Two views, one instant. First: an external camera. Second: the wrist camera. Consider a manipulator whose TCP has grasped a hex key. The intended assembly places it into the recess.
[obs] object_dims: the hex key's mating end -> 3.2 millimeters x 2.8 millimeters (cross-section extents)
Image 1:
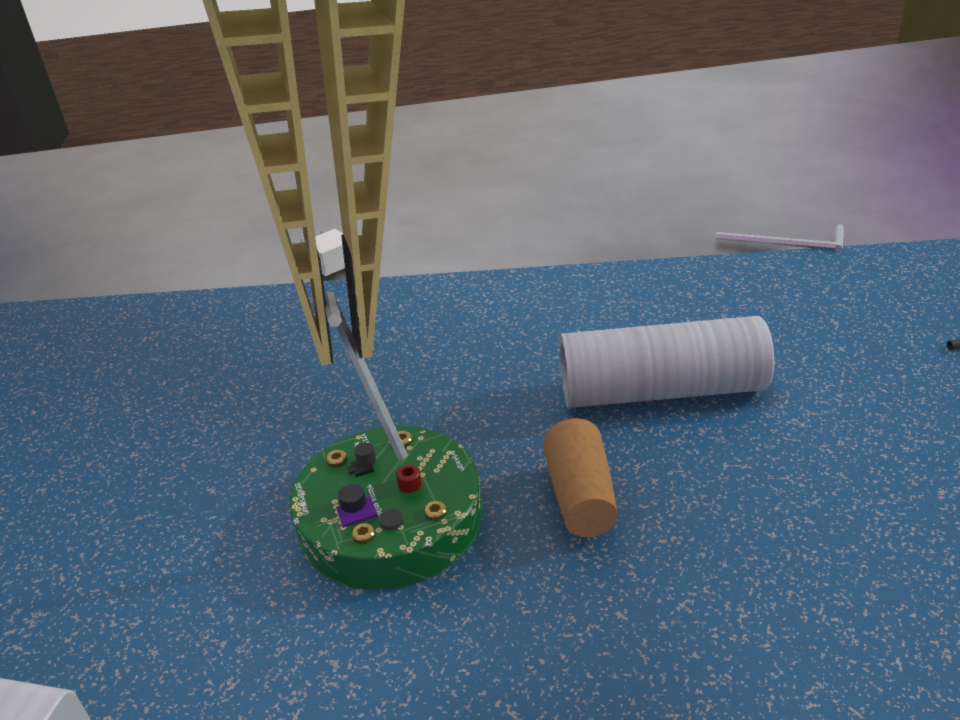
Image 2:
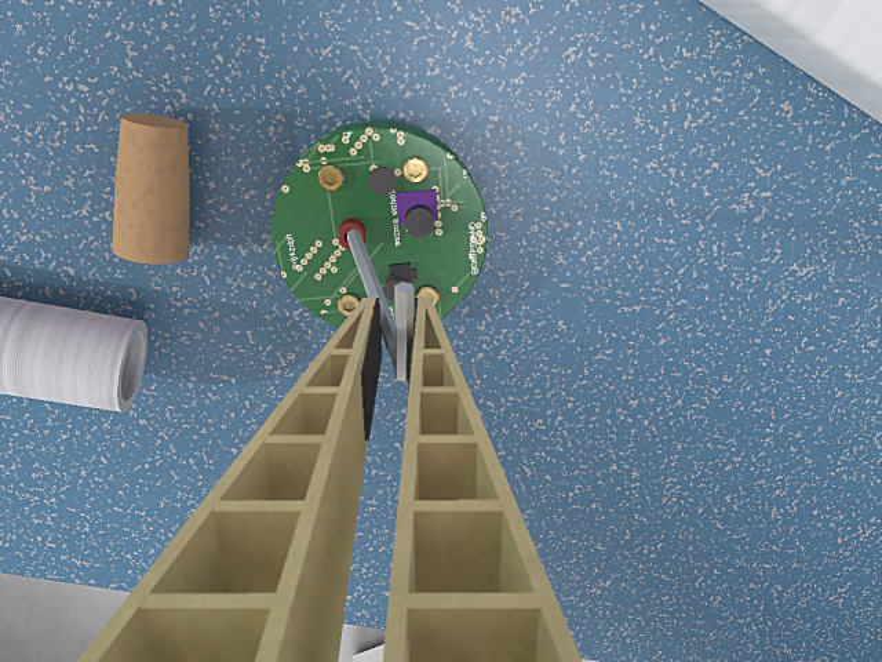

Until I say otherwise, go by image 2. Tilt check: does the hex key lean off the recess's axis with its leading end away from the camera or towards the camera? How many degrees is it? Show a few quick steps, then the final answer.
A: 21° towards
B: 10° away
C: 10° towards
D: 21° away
Leading end at (353, 234)
50 mm back along its center line: (405, 373)
If it were straight, that would be at (340, 323)
The difference has a component of 46.7 px away from the camera
At about 5.36 px/mm, that's 46.7 / 5.36 = 8.7 mm
Its tail end leans asin(8.7 / 50) = 10° that way, so its leading end points towards the camera
So: C
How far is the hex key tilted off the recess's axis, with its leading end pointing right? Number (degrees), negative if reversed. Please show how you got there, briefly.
Leading end at (353, 234)
50 mm back along its center line: (405, 373)
If it were straight, that would be at (340, 323)
The difference has a component of 73.5 px right
At about 5.96 px/mm, that's 73.5 / 5.96 = 12.3 mm
Its tail end leans asin(12.3 / 50) = 14° that way, so its leading end points left
So: -14
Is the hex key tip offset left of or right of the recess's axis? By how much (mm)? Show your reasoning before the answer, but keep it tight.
Leading end at (353, 234), recess at (351, 237)
Gap along the axis ≈ 8.2 mm
Pushed straight in, it lands at (354, 224)
Its miss has a component of 1.1 px right
Scale that way ≈ 4.23 px/mm
Offset = 1.1 / 4.23 = 0.3 mm
So: right, 0.3 mm
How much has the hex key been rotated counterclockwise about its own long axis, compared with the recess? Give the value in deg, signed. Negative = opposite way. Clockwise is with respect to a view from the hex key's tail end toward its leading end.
-5
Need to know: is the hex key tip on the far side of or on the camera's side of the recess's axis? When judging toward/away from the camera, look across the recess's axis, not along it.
camera's side
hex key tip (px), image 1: (403, 457)
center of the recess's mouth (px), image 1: (407, 471)
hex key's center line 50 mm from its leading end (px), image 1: (327, 294)
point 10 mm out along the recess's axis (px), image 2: (349, 249)
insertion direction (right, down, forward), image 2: [-0.07, -0.42, 0.91]
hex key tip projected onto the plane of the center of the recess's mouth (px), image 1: (406, 479)
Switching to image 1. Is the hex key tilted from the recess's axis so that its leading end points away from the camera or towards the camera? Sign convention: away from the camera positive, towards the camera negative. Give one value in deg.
-12
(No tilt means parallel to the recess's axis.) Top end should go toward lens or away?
toward
